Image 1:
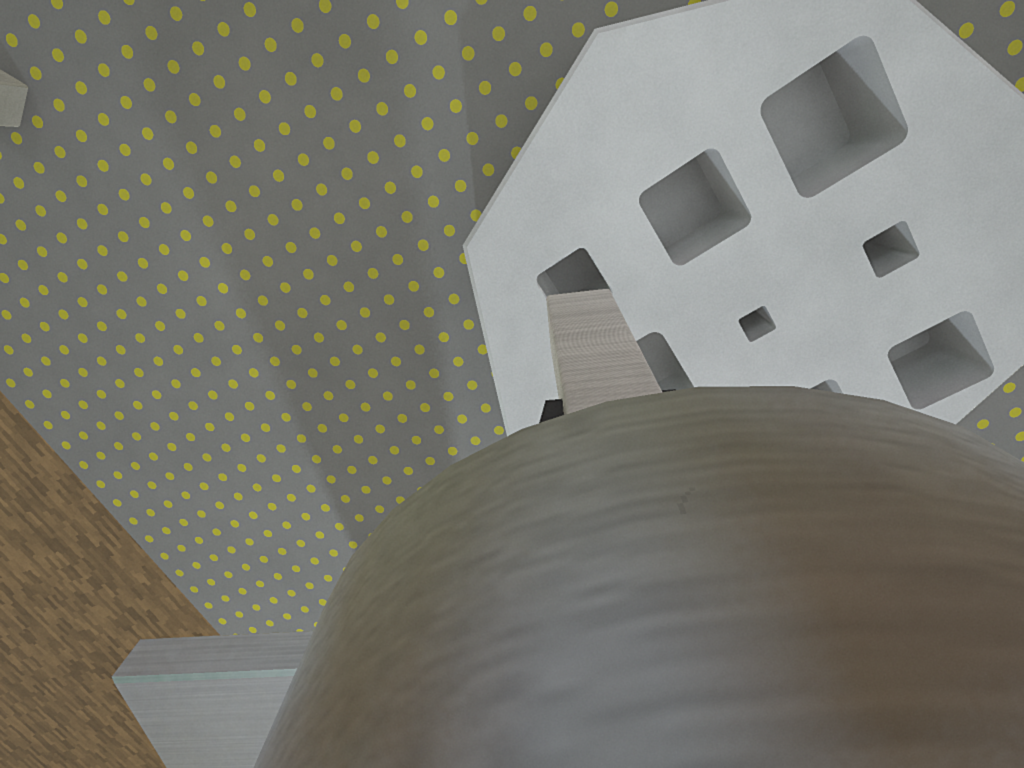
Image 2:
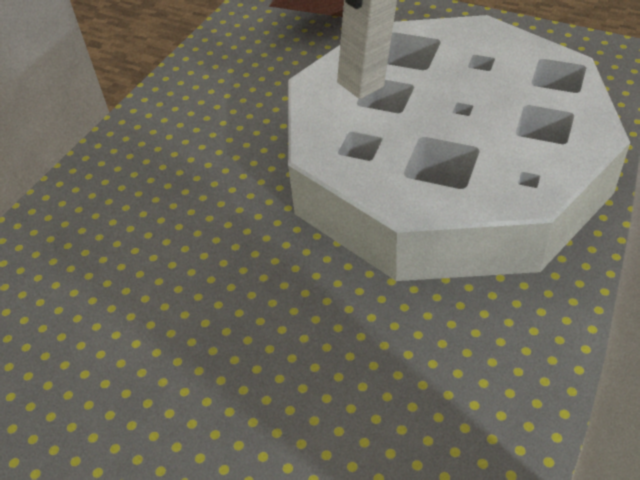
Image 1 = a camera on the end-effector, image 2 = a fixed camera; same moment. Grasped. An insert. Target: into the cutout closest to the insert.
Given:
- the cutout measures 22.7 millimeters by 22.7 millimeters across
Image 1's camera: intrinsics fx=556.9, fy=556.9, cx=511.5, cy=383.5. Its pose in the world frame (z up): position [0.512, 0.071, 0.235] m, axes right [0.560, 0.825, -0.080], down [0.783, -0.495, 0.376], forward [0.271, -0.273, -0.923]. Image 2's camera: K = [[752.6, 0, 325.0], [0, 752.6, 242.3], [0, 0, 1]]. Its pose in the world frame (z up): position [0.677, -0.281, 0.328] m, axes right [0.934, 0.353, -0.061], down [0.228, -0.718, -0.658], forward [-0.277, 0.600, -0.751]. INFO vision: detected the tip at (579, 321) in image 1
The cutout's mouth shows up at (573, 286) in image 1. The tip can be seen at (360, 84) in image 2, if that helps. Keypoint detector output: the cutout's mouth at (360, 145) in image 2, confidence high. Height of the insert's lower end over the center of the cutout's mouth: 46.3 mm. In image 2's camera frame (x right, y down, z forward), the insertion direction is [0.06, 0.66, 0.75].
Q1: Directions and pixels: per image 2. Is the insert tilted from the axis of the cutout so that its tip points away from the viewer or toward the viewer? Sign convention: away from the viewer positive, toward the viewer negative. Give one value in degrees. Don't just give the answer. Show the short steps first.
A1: Tip at (360, 84)
50 mm back along its center line: (369, 8)
If it were straight, that would be at (357, 7)
The difference has a component of 1.4 px toward the viewer
At about 1.05 px/mm, that's 1.4 / 1.05 = 1.3 mm
Its rear end leans asin(1.3 / 50) = 1° that way, so its tip points away from the viewer
Final answer: +1
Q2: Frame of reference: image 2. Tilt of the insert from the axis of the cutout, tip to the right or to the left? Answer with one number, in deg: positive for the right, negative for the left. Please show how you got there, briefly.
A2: Tip at (360, 84)
50 mm back along its center line: (369, 8)
If it were straight, that would be at (357, 7)
The difference has a component of 11.7 px to the right
At about 1.92 px/mm, that's 11.7 / 1.92 = 6.1 mm
Its rear end leans asin(6.1 / 50) = 7° that way, so its tip points to the left
Final answer: -7
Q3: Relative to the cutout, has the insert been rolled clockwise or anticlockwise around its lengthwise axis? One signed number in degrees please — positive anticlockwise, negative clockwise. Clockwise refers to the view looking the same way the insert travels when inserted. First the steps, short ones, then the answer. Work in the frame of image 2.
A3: Across its tip, its midline runs from (349, 76) to (371, 93)
Matched to the cutout, that would run from (345, 80) to (375, 89)
So it's rolled about 28° clockwise
Final answer: -28
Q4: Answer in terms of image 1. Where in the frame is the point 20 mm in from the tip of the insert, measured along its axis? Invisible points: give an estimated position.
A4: (587, 346)
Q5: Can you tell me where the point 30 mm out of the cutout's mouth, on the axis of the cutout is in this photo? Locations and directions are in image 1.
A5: (575, 304)
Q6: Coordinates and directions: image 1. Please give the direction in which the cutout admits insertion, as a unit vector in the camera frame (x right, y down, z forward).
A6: [0.08, -0.38, 0.92]
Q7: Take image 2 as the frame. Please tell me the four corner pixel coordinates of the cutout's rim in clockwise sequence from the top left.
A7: (349, 130), (383, 137), (371, 161), (336, 153)
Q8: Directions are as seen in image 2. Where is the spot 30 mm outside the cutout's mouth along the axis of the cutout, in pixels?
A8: (358, 107)
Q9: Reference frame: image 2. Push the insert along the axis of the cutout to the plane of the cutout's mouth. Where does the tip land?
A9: (362, 145)
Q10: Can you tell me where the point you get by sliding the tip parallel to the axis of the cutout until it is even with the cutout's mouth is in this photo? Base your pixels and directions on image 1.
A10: (575, 289)
